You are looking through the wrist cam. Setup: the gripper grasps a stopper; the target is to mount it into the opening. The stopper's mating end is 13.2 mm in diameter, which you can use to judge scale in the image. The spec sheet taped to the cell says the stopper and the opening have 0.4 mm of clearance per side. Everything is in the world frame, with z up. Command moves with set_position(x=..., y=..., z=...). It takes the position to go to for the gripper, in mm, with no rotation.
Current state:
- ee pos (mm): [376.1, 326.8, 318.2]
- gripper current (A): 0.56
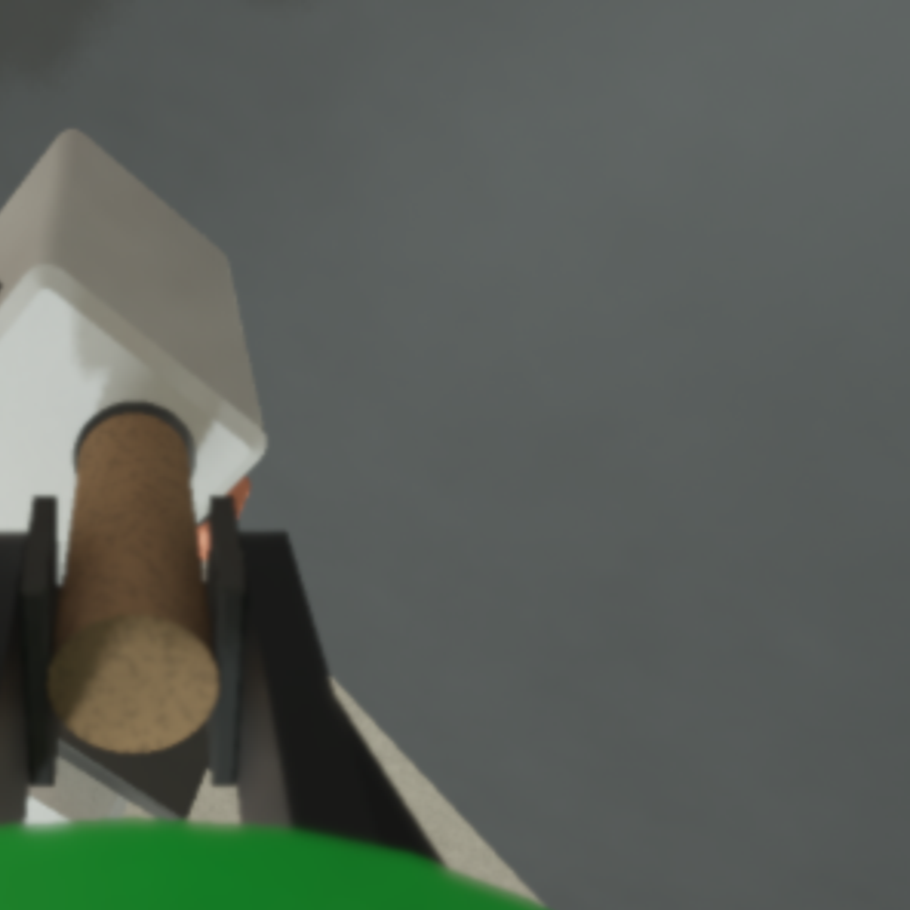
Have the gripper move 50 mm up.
set_position(x=376.1, y=326.8, z=368.2)
